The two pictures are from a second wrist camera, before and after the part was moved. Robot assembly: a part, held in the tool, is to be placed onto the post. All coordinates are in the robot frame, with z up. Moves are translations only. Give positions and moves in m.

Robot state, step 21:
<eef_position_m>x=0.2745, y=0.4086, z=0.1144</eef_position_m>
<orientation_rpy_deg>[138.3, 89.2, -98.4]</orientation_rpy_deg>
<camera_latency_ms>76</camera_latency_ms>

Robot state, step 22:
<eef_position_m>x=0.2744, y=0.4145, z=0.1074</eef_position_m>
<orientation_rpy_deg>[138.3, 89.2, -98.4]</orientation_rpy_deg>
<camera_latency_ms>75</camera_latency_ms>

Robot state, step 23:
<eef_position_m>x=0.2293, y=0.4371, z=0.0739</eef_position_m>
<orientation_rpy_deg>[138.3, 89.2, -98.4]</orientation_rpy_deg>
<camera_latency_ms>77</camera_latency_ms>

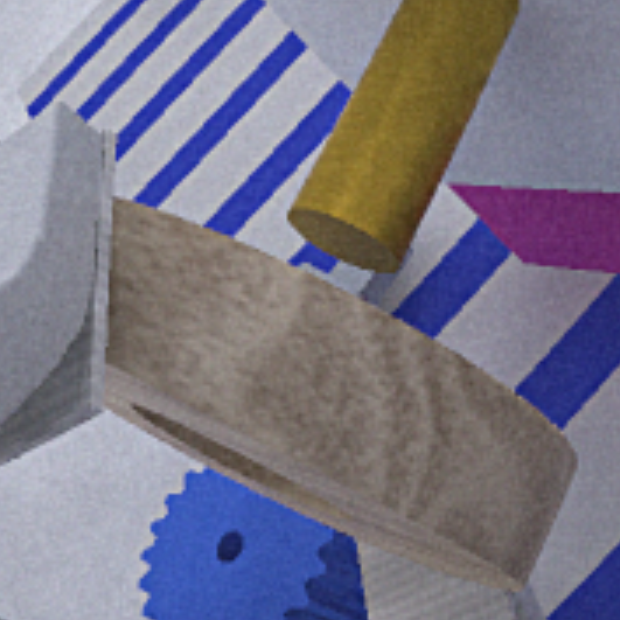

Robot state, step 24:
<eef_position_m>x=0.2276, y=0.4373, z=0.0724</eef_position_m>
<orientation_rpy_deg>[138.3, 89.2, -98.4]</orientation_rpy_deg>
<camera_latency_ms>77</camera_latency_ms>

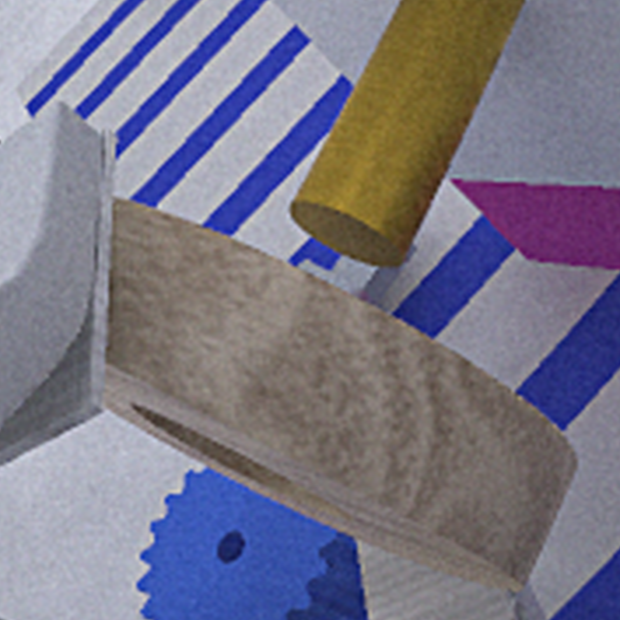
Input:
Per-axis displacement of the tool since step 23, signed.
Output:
x=-0.0017, y=0.0002, z=-0.0015
